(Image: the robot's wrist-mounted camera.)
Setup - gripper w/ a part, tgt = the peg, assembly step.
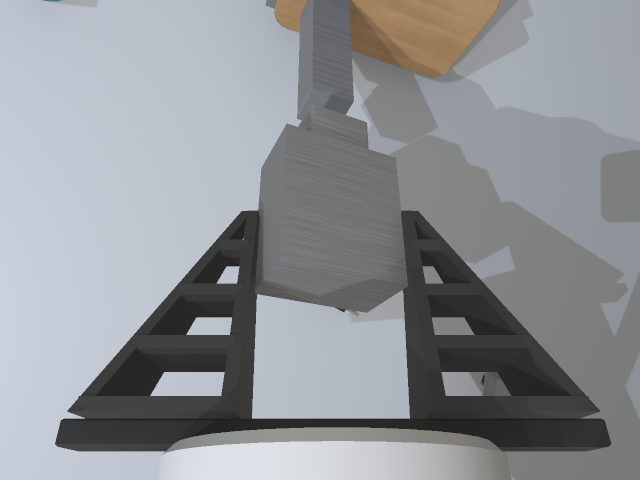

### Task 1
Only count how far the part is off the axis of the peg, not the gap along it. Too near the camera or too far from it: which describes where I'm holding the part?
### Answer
Too near the camera.
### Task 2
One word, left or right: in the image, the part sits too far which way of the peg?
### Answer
right
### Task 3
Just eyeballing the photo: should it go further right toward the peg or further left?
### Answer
It should go further left.
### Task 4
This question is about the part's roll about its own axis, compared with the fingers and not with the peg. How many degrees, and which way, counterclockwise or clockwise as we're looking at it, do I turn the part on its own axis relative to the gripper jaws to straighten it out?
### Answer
25 degrees counterclockwise
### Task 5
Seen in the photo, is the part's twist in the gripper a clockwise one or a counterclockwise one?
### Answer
It's a clockwise twist.
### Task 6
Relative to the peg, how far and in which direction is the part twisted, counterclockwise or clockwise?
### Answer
It's twisted 3° clockwise.
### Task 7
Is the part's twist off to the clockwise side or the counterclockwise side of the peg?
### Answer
clockwise
